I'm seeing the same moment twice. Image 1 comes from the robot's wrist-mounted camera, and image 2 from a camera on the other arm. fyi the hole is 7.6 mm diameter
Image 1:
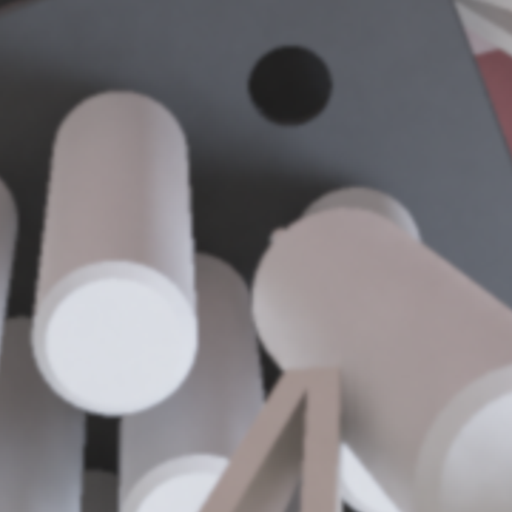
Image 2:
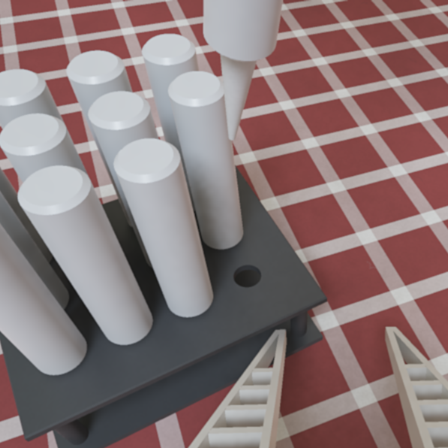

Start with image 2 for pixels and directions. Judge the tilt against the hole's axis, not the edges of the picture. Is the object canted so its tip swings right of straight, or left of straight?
Left

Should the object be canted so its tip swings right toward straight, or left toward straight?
Right

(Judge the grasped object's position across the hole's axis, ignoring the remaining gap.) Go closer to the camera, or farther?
Closer.

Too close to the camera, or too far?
Too far.

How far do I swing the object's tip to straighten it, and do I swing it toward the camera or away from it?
8°, toward the camera

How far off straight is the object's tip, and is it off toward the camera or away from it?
8°, away from the camera
